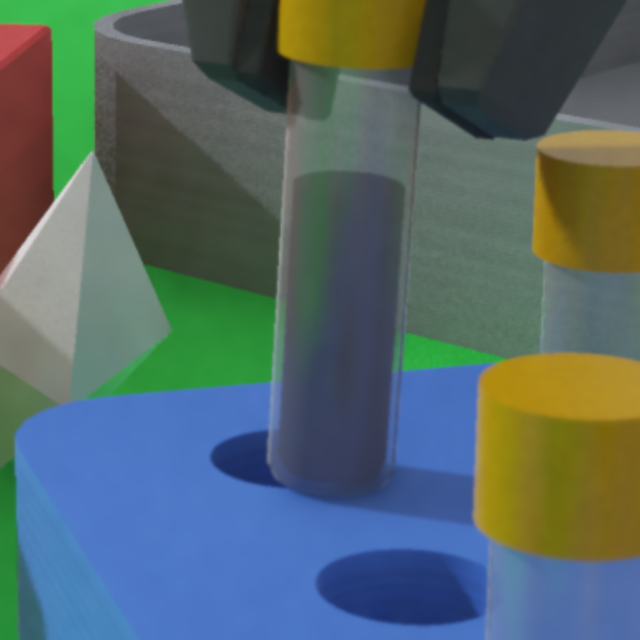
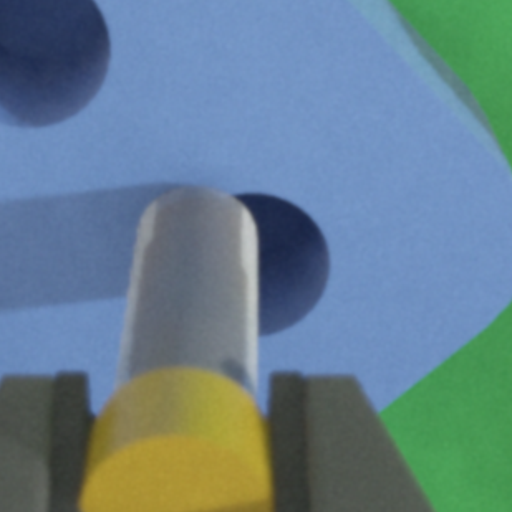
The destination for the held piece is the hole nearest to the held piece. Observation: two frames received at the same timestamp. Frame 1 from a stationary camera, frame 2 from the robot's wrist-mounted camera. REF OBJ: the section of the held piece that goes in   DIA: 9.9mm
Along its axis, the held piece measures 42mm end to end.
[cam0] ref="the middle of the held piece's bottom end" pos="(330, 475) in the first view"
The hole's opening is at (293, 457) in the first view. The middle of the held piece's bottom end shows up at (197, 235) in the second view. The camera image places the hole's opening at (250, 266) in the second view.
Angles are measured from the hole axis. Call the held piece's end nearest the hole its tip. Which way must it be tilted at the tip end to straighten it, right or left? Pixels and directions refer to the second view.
left
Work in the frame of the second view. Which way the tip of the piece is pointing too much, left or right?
It points too much to the right.
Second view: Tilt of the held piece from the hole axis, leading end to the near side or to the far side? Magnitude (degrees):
1 degree to the near side
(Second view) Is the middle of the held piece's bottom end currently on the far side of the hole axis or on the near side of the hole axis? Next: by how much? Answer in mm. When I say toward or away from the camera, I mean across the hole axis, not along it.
3 mm to the near side
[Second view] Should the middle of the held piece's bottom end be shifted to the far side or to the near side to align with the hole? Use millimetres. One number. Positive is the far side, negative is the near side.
+3
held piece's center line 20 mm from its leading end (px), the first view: (346, 229)
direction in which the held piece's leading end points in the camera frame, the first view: [-0.02, 0.96, 0.28]
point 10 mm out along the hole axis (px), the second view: (255, 318)
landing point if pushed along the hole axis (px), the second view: (197, 234)
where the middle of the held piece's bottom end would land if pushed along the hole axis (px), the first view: (330, 479)
